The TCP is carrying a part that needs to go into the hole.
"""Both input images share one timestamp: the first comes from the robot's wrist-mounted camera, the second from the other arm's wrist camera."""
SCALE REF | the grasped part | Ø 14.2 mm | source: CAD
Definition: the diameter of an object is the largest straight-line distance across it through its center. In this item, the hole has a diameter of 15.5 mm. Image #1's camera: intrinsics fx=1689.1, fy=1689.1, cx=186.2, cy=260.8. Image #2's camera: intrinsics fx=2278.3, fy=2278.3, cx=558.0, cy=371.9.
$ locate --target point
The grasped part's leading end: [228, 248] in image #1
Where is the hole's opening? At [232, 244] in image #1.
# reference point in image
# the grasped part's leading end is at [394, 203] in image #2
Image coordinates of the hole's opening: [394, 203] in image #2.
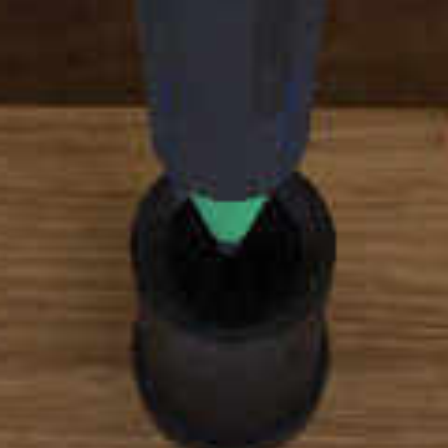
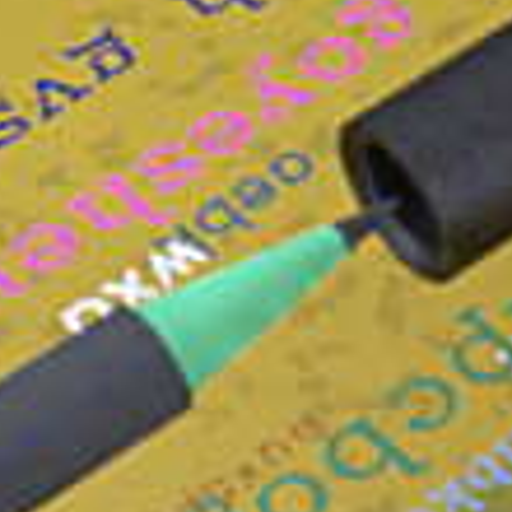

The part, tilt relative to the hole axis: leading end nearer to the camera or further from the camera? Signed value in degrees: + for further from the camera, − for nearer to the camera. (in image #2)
0
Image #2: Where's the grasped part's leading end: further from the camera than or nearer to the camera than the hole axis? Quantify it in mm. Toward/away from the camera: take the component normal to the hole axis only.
nearer, 0.6 mm
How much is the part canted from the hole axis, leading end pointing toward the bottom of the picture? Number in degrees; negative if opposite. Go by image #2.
0
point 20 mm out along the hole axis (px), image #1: [234, 178]
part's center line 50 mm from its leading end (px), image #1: [230, 49]
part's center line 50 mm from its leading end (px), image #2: [34, 434]
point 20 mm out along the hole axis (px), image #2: [256, 292]
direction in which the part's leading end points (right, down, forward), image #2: [0.77, -0.53, 0.36]
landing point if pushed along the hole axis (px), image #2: [395, 203]
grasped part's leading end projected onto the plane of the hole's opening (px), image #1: [228, 248]
